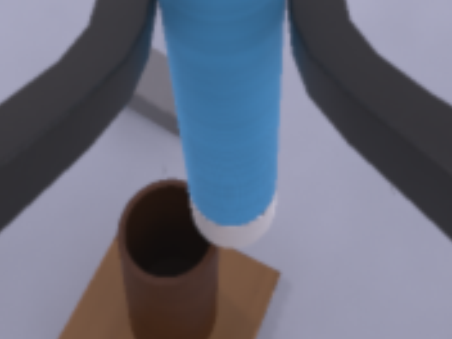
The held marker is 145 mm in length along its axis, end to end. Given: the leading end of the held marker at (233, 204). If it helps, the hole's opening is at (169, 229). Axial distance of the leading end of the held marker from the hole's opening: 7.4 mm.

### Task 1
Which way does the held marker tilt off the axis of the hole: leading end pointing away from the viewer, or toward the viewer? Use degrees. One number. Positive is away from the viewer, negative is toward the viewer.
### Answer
+5

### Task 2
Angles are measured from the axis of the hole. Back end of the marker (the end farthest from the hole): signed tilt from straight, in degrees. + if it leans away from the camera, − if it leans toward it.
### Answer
-5°

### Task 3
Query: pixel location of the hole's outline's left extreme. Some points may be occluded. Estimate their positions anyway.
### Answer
(124, 230)

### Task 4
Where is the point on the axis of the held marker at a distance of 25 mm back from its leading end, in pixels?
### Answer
(231, 159)

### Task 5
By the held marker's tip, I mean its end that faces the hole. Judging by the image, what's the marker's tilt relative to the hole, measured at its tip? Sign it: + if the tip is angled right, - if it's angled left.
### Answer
3°

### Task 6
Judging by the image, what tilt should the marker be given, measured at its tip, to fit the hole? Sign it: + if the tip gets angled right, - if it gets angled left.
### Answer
-3°

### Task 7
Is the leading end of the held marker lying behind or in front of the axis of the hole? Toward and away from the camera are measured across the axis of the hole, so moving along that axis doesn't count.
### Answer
Behind

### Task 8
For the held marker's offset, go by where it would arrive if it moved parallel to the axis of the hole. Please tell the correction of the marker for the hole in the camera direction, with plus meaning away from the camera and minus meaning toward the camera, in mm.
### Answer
-2 mm

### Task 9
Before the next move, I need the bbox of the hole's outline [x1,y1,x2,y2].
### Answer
[124, 185, 213, 277]

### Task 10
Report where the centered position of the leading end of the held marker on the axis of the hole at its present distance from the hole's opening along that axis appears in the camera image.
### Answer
(168, 214)
